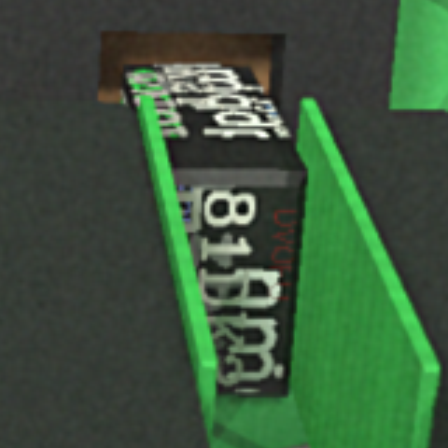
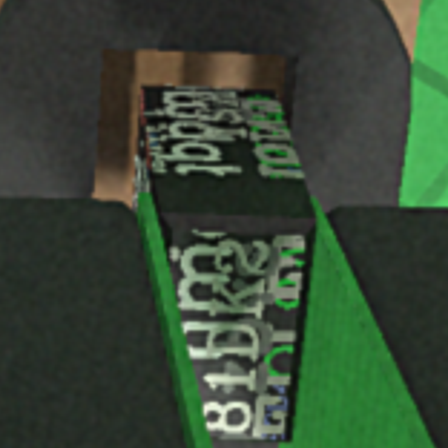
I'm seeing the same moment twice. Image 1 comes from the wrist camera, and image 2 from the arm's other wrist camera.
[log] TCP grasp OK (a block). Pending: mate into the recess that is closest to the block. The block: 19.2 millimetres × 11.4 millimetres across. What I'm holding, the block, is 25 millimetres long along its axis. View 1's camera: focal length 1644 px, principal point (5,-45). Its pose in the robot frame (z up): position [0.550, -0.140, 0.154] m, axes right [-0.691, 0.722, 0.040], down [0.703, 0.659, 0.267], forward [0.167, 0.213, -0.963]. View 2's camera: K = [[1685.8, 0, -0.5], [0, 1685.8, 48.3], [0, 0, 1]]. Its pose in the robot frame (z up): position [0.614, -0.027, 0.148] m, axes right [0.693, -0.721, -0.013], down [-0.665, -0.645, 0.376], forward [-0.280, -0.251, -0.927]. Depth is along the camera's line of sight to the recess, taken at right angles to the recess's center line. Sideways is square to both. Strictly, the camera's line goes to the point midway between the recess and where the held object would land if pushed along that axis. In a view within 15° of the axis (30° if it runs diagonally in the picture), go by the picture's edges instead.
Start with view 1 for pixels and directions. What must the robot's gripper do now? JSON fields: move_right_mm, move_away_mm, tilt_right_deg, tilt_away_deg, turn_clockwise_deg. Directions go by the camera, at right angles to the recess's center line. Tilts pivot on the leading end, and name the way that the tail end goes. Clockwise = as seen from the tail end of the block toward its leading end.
{"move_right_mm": 0.6, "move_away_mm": 0.3, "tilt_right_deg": 0, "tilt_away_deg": 0, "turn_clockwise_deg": 0}

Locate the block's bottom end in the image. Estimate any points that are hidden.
(178,160)

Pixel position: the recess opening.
(185,160)

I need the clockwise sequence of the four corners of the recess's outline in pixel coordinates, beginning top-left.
(101,30), (286,34), (266,283), (88,281)

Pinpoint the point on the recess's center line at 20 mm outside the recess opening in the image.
(222,257)

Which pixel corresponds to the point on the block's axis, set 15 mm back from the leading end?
(205,231)

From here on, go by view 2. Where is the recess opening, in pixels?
(189,181)

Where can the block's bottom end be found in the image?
(198,183)

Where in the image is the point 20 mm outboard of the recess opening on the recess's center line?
(213,299)

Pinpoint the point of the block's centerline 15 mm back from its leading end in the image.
(215,267)

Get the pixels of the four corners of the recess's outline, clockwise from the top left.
(102,49), (298,55), (271,306), (87,300)

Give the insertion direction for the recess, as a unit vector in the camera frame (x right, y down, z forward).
[0.01, -0.38, 0.93]

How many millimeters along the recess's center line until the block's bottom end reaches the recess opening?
0.2 mm

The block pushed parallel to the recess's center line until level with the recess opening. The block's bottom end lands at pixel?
(197,182)

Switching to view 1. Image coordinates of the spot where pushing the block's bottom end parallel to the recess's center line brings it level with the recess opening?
(178,159)
